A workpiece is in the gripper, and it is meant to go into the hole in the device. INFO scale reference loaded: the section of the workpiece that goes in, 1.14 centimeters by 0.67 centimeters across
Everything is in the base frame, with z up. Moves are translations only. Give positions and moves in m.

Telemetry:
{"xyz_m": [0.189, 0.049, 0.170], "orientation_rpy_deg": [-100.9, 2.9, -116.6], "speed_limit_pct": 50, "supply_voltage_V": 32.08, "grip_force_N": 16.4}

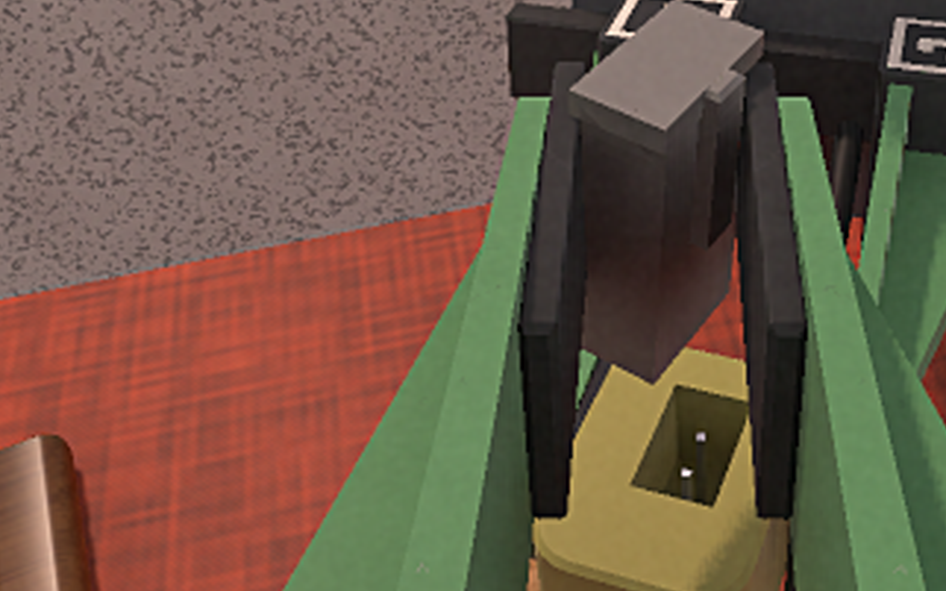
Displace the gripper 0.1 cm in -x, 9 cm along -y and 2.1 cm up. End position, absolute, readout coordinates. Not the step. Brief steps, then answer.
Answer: Now at [0.189, 0.049, 0.170]
Move by [-0.001, -0.090, 0.021]
x: 0.189 - 0.001 = 0.188
y: 0.049 - 0.090 = -0.041
z: 0.170 + 0.021 = 0.191
Answer: [0.188, -0.041, 0.191]
